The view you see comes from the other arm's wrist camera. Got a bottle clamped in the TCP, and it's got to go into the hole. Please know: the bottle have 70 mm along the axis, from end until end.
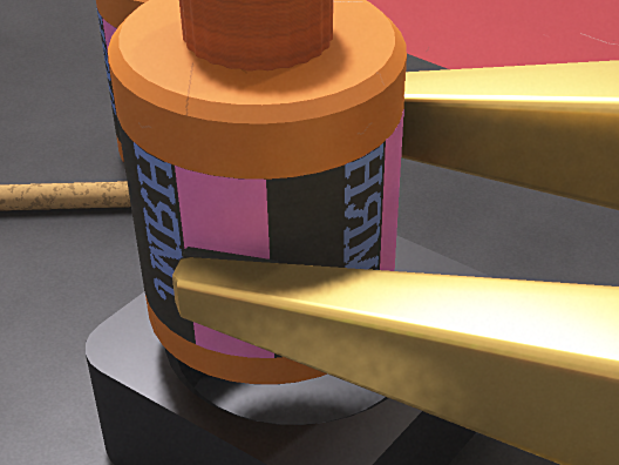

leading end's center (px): (271, 307)
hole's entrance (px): (295, 331)
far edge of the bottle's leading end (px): (270, 241)
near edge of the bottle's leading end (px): (272, 384)
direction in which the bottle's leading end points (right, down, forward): [-0.04, 0.69, 0.72]
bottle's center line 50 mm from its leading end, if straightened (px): (263, 79)
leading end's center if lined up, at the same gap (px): (295, 302)
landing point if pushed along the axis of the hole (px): (272, 337)
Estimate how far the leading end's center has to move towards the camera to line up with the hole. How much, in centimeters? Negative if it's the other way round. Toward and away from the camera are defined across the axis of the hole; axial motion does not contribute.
-0.17
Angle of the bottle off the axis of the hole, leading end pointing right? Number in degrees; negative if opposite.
0
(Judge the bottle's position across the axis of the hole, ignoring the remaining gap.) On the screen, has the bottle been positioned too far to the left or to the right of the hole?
It has been positioned too far to the left.
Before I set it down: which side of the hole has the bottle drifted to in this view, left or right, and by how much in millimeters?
Left, 4.9 millimeters
